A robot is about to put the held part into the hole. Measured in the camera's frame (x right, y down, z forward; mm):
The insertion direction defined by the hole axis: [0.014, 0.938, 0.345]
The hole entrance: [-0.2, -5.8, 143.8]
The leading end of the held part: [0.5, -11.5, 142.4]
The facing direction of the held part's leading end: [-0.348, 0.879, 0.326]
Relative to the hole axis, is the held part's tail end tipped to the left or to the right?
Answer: right
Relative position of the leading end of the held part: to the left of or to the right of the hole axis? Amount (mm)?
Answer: 1 mm right
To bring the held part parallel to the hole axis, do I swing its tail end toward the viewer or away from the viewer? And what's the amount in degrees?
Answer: 0.2° away
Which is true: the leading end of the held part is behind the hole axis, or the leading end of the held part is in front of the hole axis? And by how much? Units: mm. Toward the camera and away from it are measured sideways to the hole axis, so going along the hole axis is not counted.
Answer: 1 mm behind
